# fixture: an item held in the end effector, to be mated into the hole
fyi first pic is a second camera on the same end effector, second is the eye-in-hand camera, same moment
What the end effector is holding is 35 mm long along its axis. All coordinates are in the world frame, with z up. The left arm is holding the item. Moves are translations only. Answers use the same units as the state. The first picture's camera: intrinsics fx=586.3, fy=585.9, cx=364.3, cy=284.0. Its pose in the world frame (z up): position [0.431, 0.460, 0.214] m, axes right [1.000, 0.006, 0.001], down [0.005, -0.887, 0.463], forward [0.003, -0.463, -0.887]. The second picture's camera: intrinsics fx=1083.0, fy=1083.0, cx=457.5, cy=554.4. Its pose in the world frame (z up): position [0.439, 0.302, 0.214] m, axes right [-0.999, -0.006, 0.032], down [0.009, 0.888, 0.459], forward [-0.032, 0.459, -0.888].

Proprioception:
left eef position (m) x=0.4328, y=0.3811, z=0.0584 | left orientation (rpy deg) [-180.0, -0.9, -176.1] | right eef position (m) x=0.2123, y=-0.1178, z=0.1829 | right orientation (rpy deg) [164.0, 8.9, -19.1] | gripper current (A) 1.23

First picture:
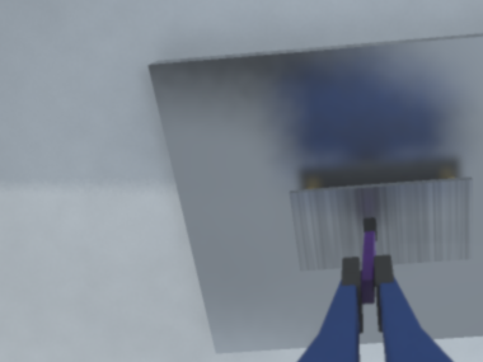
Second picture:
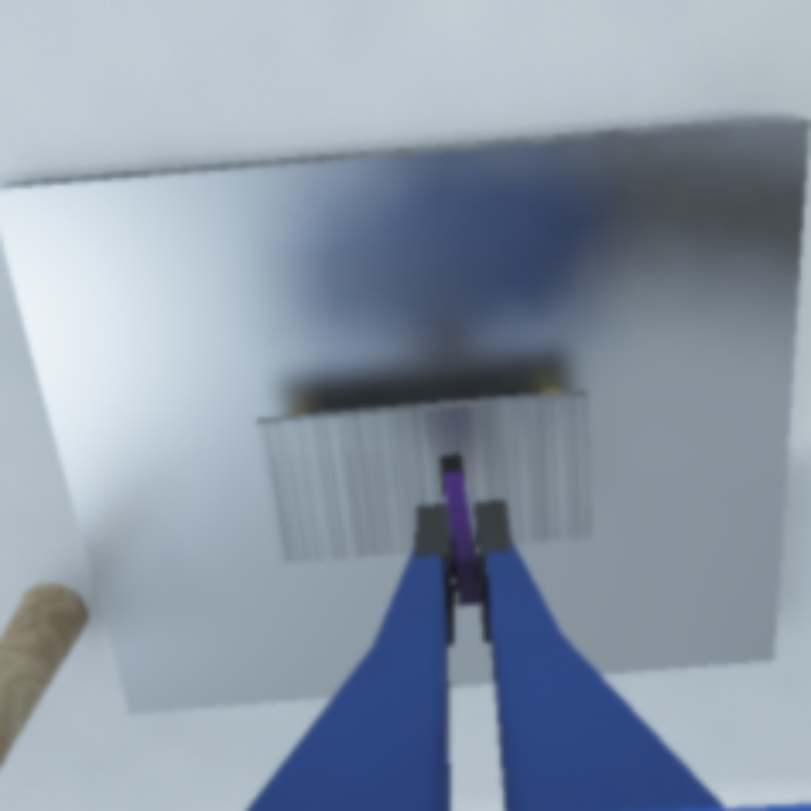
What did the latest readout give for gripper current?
1.23 A

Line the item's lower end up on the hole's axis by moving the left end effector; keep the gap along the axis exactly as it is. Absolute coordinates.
x=0.4329, y=0.3819, z=0.0584
